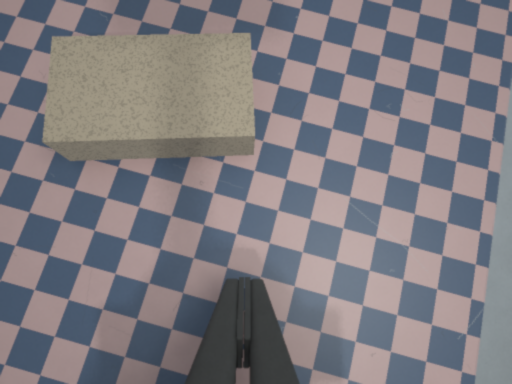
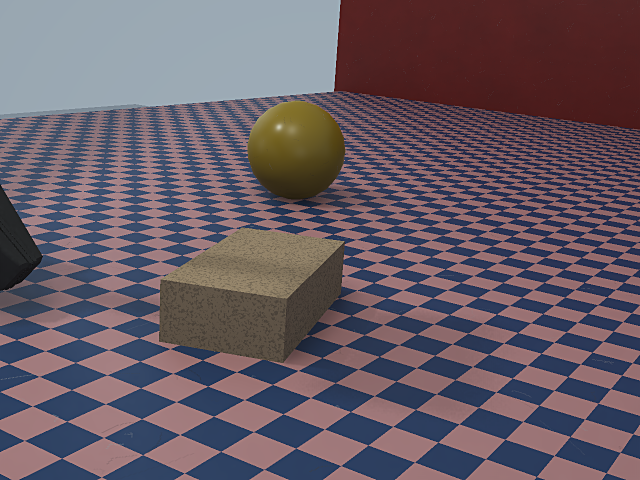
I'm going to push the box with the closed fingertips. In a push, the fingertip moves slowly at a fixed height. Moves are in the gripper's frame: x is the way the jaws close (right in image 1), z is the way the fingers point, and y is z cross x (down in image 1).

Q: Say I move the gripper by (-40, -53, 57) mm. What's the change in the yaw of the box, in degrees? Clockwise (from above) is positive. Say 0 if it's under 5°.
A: 0
